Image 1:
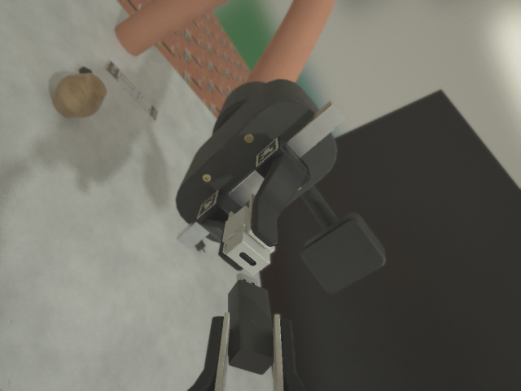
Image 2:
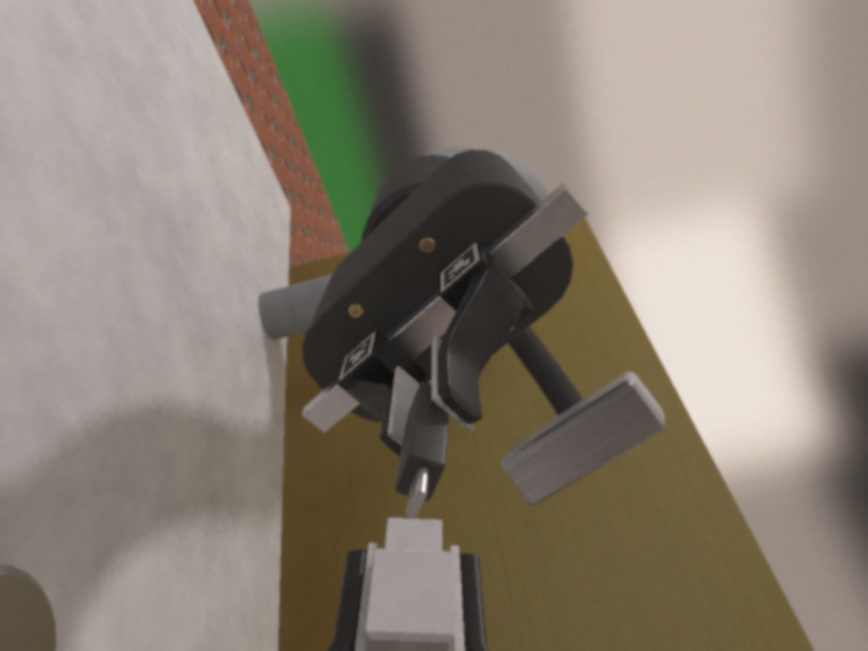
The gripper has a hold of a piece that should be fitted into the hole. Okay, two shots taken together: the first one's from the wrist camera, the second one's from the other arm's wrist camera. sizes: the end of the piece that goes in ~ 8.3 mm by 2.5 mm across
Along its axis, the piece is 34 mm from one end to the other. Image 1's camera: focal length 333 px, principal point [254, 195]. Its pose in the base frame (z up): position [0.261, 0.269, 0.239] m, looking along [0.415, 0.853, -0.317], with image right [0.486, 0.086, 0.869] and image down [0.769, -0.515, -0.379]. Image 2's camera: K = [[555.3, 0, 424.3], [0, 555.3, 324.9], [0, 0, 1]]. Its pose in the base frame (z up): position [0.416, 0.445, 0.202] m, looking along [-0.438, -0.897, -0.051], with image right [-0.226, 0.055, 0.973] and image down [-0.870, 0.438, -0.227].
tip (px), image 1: [246, 277]
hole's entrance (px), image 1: [247, 259]
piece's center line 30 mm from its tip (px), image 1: [251, 349]
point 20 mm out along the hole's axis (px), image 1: [245, 296]
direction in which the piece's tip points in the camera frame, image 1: [-0.07, -0.49, 0.87]
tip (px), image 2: [416, 505]
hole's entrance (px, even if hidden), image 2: [414, 547]
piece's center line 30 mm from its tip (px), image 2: [427, 412]
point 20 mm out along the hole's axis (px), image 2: [417, 474]
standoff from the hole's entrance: 11 mm
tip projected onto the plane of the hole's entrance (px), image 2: [414, 547]
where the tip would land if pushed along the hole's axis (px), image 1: [247, 259]

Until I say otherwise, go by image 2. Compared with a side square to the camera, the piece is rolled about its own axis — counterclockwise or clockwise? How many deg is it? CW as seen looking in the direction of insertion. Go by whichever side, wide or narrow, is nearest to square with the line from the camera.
counterclockwise, 12 deg

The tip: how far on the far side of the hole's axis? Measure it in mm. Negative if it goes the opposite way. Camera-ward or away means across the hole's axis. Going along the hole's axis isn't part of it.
0

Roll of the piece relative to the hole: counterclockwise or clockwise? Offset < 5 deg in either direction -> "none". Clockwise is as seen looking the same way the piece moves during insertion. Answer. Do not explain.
counterclockwise

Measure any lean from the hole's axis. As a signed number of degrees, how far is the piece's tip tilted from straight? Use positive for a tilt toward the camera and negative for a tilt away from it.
-4°

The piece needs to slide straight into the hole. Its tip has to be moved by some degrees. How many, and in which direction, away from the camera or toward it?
4 degrees, toward the camera.

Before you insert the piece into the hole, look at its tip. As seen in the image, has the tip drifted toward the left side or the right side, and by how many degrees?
The left side, 4 degrees

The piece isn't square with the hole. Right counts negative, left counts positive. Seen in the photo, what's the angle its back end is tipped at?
-4°

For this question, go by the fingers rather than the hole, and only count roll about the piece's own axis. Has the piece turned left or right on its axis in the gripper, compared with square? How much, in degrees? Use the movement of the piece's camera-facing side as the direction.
left, 29 deg

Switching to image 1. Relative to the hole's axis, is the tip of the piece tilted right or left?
left

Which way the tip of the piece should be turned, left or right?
It should be turned to the right.
